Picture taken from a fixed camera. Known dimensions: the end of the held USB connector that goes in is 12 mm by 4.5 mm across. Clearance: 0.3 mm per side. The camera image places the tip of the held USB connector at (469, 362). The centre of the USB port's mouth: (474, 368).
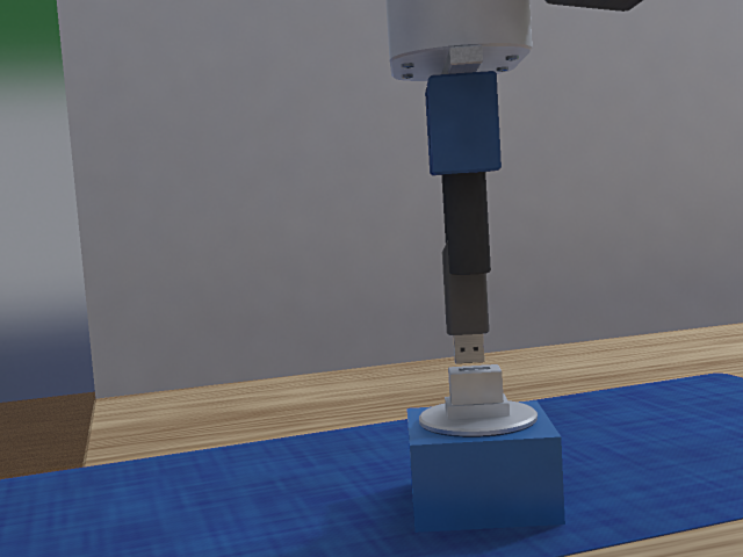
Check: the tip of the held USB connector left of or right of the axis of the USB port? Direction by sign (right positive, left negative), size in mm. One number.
-2

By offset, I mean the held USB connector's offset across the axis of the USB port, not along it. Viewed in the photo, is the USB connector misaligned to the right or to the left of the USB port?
Left

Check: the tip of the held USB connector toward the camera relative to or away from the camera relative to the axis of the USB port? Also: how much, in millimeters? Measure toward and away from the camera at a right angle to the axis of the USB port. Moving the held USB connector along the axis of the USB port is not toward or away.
Can't tell exactly from this view: probably between 6 mm toward and 4 mm away. I'd look again from closer, or from another side.

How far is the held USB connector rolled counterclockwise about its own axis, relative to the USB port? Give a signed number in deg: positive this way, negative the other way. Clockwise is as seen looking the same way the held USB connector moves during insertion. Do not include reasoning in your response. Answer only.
-0.9

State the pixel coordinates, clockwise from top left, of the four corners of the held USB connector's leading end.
(454, 361), (483, 360), (484, 362), (455, 364)

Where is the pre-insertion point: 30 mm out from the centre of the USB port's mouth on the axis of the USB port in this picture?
(470, 296)

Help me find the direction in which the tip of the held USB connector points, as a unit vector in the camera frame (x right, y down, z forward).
[0.07, 0.99, 0.10]

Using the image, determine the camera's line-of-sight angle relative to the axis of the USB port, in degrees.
78.1 degrees

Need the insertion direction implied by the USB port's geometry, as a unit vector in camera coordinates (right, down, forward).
[0.07, 0.99, 0.10]

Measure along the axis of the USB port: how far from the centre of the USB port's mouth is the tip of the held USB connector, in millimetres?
3 mm

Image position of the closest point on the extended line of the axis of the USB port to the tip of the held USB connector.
(474, 361)

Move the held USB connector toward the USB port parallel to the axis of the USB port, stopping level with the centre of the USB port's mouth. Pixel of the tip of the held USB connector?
(469, 369)

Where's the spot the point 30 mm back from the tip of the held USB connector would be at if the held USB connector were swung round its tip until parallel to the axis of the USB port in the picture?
(465, 289)
